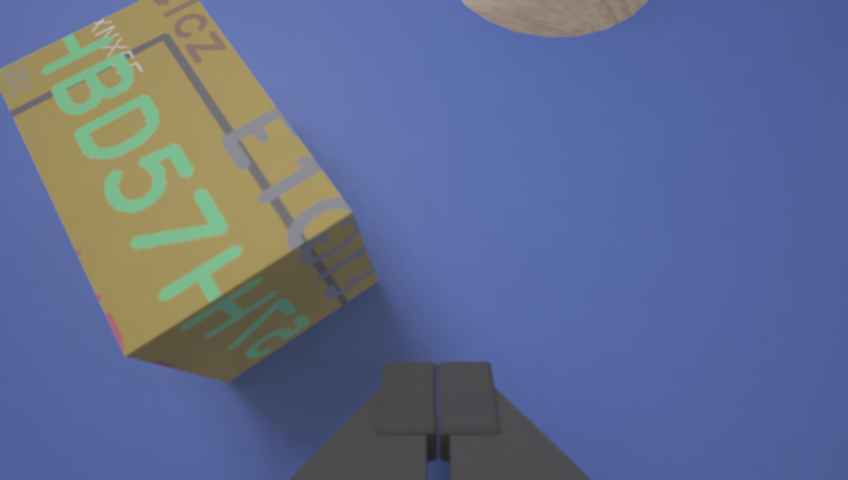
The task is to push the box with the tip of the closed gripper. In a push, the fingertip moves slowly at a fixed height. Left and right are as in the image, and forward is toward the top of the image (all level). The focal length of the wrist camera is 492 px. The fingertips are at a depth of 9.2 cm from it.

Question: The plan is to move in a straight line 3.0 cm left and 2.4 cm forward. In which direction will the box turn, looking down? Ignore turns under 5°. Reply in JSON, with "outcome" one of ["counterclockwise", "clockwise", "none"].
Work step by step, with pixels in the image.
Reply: The push goes from (437, 375) to (292, 258).
In the image, it goes mostly left.
The center of mass is at (206, 187). Projected to the push's height, it's at (213, 195).
The push's line passes through the center of mass.
Pushing left, through the center of mass, slides it with almost no turn.
Answer: {"outcome": "none"}

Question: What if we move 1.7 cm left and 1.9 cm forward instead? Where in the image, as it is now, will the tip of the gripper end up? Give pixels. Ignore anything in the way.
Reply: (353, 278)
